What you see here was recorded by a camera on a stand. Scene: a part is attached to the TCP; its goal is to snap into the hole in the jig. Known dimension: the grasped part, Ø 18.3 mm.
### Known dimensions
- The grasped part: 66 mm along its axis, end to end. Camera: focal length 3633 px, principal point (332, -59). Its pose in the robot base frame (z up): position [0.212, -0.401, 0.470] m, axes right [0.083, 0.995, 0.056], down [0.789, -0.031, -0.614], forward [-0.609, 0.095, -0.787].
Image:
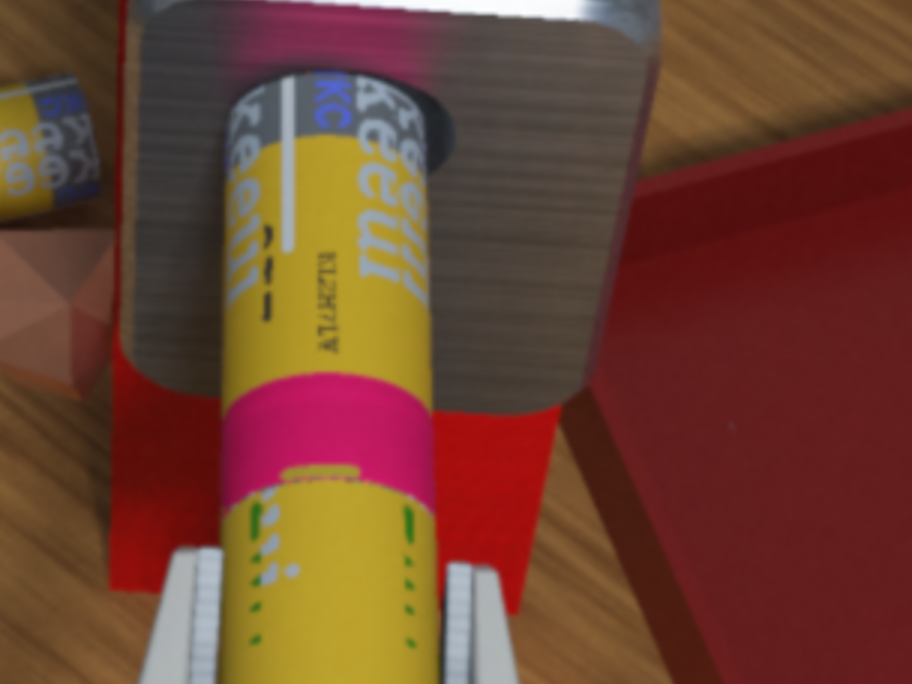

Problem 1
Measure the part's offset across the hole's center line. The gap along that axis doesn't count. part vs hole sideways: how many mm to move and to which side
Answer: 2.5 mm, right

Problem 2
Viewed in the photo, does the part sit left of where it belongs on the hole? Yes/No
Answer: Yes

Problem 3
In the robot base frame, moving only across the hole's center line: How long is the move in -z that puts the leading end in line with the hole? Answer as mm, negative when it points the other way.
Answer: 1.3

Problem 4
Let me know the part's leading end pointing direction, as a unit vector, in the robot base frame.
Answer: [-1.00, 0.08, 0.00]

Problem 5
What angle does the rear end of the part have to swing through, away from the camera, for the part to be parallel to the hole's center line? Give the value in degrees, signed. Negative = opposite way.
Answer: -0.1

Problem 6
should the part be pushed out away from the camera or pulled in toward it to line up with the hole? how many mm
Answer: pushed out away from the camera, 1.4 mm

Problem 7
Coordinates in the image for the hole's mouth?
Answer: (352, 133)

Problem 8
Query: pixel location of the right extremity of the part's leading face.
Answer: (424, 129)

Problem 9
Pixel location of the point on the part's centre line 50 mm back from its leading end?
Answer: (328, 619)

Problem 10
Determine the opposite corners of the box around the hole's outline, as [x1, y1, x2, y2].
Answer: [248, 72, 456, 192]

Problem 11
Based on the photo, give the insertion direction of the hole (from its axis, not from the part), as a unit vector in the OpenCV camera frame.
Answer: [0.04, -0.79, 0.62]

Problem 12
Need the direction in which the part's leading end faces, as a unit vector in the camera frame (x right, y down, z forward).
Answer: [-0.01, -0.79, 0.61]

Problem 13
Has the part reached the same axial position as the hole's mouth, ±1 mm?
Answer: yes

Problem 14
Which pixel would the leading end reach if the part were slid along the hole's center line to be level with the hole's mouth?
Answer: (325, 123)

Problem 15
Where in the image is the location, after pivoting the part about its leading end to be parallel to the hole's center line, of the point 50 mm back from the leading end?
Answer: (301, 618)
